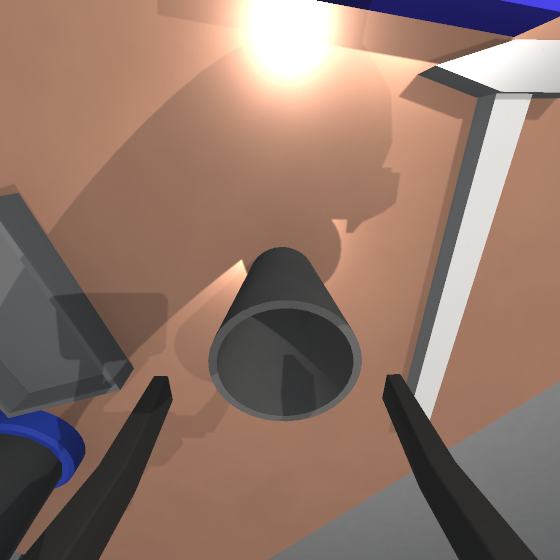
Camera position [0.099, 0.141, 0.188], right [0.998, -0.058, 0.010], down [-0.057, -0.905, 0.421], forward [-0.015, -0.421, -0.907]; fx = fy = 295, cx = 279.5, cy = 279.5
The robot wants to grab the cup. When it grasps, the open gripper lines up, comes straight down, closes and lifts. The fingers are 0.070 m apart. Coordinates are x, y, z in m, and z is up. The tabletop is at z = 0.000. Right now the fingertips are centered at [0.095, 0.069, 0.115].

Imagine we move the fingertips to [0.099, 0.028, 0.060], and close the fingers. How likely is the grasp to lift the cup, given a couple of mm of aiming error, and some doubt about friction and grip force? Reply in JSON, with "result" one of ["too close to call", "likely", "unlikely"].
{"result": "unlikely"}

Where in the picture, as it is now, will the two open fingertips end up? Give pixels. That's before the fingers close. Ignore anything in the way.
[225, 368] and [351, 367]

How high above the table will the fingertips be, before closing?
0.060 m

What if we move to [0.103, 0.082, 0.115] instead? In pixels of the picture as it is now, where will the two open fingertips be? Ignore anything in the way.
[187, 354] and [415, 352]
